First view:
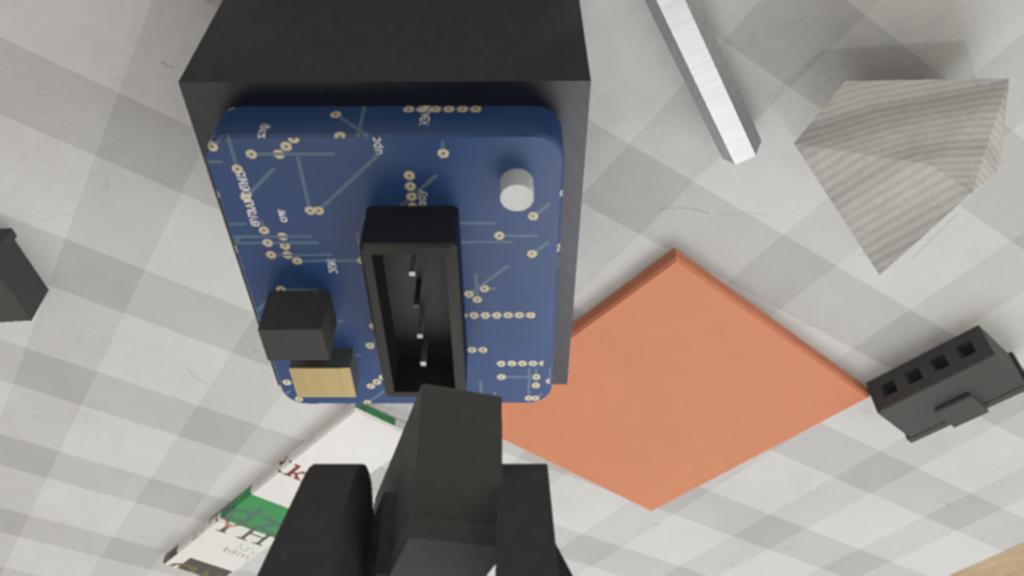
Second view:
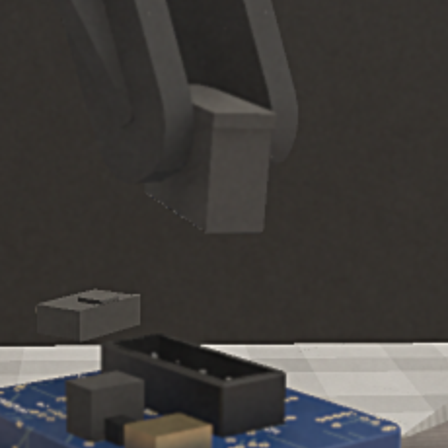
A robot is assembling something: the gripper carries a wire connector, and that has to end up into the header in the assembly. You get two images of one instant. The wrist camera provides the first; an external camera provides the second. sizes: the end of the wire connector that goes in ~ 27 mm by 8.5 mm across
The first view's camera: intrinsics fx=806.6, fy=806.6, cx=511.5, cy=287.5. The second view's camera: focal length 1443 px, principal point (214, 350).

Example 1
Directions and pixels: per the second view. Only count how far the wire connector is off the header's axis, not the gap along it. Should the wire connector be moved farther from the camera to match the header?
No
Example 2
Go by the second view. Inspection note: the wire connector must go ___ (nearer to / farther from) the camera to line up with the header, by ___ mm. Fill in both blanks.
Nearer to, 3.9 mm
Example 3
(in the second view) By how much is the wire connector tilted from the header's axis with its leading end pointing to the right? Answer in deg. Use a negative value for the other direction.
-3
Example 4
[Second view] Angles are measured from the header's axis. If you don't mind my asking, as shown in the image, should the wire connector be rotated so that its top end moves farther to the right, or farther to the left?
Its top end should move 3° farther to the left.
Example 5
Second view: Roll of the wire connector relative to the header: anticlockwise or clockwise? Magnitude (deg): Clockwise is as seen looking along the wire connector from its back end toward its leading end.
17° clockwise
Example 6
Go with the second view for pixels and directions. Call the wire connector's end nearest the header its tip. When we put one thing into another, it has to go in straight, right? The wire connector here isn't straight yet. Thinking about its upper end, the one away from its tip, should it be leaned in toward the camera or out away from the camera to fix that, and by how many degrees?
Out away from the camera, 4 degrees.
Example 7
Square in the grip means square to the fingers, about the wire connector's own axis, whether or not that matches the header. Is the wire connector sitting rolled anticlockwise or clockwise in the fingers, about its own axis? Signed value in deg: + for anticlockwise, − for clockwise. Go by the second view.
-17
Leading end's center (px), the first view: (432, 450)
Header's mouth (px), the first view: (417, 329)
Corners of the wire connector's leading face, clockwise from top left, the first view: (421, 381), (502, 394), (440, 504), (375, 496)
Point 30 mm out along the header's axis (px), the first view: (396, 535)
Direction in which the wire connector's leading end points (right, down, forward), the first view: [-0.01, -0.76, 0.64]
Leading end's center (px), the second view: (200, 212)
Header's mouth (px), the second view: (189, 356)
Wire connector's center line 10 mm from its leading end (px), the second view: (205, 144)
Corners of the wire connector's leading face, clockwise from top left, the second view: (144, 193), (196, 193), (263, 233), (205, 234)
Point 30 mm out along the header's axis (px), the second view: (191, 151)
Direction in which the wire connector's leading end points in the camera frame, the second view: [-0.07, 0.95, 0.30]
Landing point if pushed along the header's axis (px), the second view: (199, 350)
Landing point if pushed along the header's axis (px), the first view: (442, 318)
